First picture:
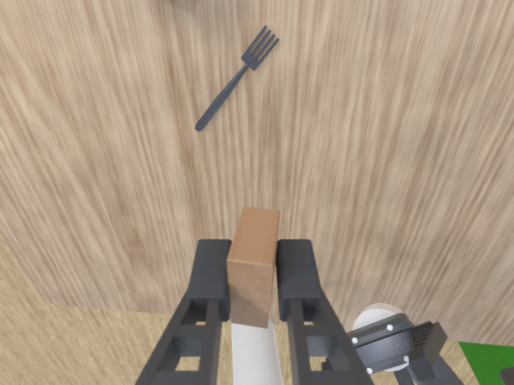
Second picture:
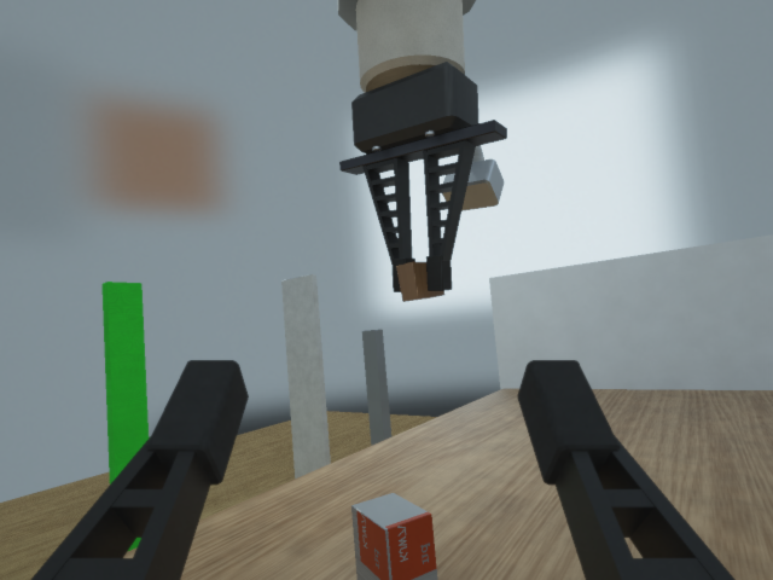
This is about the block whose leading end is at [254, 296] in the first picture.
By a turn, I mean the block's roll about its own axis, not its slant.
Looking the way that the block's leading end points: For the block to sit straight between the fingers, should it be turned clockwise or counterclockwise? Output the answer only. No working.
counterclockwise
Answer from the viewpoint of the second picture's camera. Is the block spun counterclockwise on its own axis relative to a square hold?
yes
